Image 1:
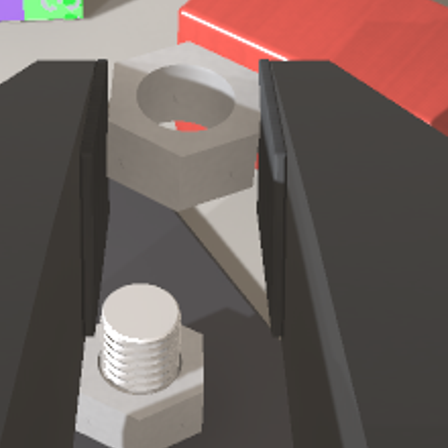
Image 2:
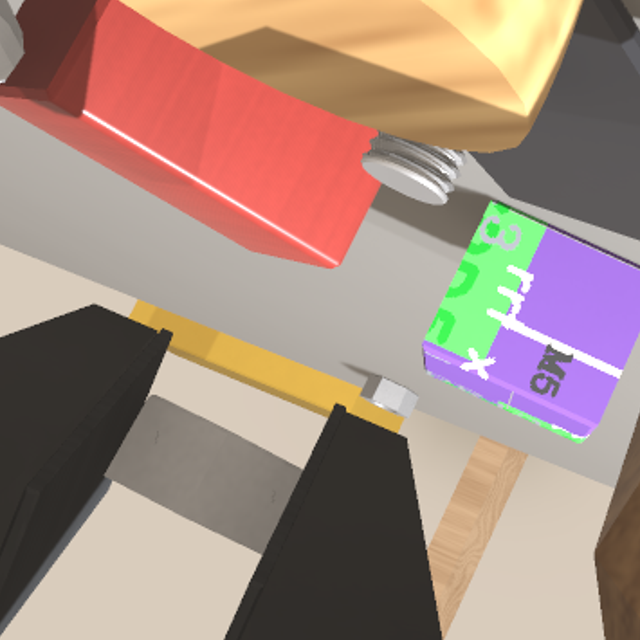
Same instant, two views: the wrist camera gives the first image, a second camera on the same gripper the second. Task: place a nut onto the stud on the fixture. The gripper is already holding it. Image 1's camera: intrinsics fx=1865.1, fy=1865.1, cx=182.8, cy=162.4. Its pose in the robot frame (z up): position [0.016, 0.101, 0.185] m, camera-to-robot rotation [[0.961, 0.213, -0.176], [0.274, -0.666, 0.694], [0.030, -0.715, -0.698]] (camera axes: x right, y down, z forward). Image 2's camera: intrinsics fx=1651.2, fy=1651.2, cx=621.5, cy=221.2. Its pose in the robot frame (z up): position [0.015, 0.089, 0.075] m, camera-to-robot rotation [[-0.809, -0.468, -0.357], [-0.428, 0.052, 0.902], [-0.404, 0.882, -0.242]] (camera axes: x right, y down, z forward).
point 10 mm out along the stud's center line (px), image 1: (142, 241)
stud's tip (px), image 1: (140, 311)
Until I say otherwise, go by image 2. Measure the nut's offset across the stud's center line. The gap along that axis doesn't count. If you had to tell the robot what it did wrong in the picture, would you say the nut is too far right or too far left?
I'd say it's too far left.
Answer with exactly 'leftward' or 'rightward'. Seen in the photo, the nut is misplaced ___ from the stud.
leftward
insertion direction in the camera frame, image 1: [-0.03, 0.72, 0.70]
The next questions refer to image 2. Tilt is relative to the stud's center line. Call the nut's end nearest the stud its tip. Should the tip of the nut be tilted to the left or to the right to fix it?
The tip should be tilted to the left.
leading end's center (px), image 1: (180, 154)
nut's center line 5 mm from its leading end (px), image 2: (197, 493)
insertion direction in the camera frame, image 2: [0.40, -0.88, 0.24]
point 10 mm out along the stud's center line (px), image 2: (348, 293)
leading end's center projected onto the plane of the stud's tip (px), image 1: (173, 331)
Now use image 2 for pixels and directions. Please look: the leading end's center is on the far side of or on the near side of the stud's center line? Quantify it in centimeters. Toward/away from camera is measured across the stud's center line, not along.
0.23 cm to the near side
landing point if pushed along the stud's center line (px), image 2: (368, 160)
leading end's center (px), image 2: (229, 433)
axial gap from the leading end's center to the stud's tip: 2.39 cm
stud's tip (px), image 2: (402, 183)
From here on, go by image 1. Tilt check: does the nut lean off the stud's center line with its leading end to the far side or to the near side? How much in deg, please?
0°
